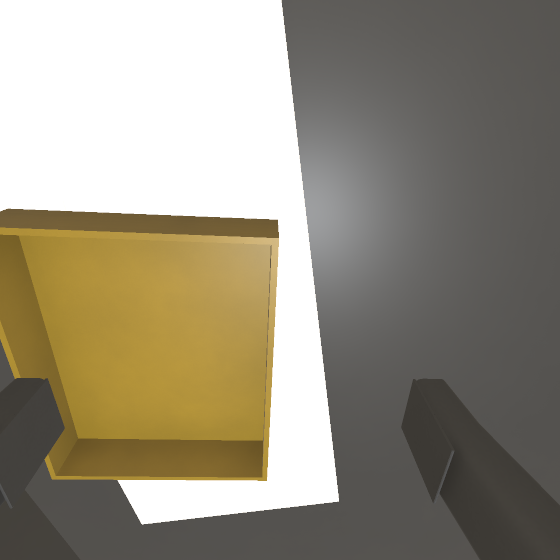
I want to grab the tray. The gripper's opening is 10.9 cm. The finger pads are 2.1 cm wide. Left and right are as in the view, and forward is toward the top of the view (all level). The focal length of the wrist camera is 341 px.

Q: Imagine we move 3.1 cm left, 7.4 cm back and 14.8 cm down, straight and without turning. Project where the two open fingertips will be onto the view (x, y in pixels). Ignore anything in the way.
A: [148, 332] and [286, 333]

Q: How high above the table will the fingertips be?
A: -0.9 cm

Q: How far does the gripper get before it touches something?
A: About 15.4 cm

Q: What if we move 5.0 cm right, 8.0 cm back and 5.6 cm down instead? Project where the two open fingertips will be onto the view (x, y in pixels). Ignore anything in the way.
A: [244, 432] and [435, 432]

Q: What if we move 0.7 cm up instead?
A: [43, 422] and [415, 421]

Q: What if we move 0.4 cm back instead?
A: [61, 414] and [404, 414]
